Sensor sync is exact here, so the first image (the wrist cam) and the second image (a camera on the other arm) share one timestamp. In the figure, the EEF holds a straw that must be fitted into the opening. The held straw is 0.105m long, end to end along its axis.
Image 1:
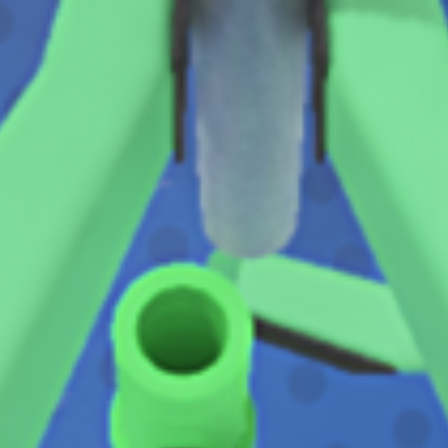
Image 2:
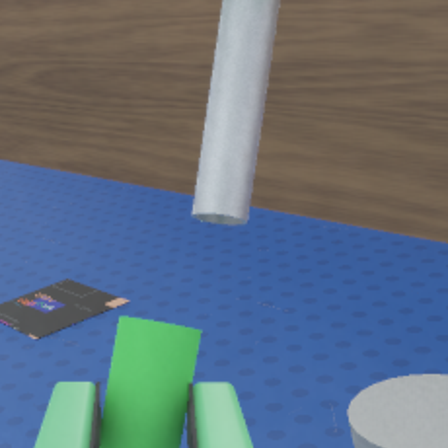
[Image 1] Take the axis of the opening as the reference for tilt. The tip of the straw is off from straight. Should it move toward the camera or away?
toward

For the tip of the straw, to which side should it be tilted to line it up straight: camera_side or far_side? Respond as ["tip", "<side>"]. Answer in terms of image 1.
["tip", "camera_side"]

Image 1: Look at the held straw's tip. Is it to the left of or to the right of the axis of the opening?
right

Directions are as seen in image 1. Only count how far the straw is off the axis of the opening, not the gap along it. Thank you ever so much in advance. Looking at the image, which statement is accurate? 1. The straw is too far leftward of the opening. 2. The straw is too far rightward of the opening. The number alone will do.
2

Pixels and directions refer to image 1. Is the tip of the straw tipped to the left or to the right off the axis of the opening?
right

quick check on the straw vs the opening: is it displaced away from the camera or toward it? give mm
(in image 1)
away from the camera, 5.5 mm

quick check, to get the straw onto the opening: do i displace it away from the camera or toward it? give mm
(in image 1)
toward the camera, 5.5 mm
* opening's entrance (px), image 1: (182, 330)
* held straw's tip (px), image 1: (249, 214)
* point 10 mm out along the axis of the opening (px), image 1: (182, 296)
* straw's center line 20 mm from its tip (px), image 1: (249, 132)
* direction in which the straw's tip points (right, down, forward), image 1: [0.04, 0.47, 0.88]
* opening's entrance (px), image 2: (160, 323)
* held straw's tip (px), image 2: (219, 219)
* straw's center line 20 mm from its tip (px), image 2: (236, 103)
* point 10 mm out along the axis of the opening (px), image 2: (170, 268)
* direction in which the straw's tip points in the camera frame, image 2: [-0.14, 0.99, 0.05]
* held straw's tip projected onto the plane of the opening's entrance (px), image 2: (199, 329)
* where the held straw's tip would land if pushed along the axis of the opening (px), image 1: (244, 284)

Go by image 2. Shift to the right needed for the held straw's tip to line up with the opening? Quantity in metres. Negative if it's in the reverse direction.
-0.0070

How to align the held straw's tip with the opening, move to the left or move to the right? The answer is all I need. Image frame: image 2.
left

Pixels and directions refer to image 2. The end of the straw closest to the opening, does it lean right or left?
It leans right.

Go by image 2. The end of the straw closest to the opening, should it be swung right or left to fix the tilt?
It should be swung left.
